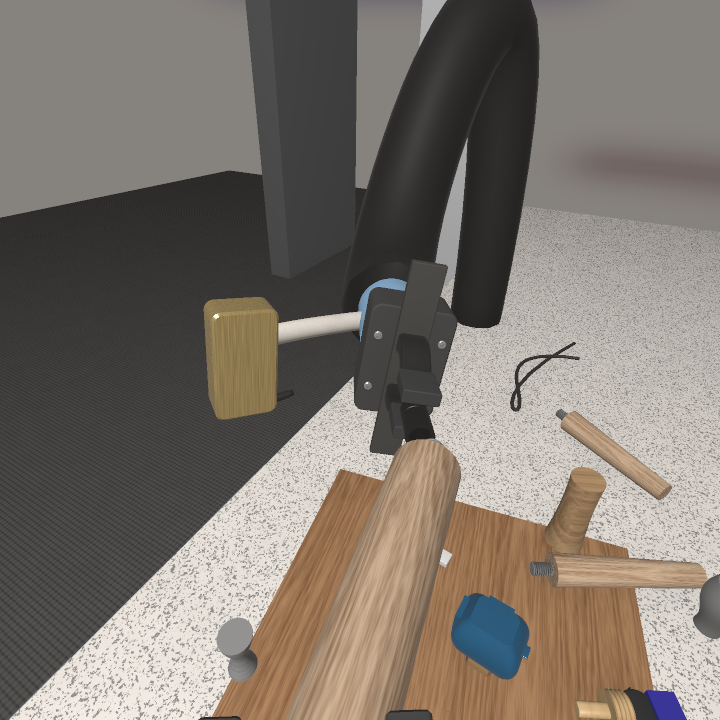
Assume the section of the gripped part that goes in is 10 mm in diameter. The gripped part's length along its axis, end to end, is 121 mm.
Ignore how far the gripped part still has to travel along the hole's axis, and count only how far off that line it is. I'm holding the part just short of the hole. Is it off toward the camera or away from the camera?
It's off toward the camera.
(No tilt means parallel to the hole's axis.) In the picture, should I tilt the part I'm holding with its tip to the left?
Yes
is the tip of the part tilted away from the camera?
yes
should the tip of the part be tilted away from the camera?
no
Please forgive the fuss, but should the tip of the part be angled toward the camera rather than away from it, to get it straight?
Yes
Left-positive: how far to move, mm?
3.7 mm
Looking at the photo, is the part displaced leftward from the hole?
No
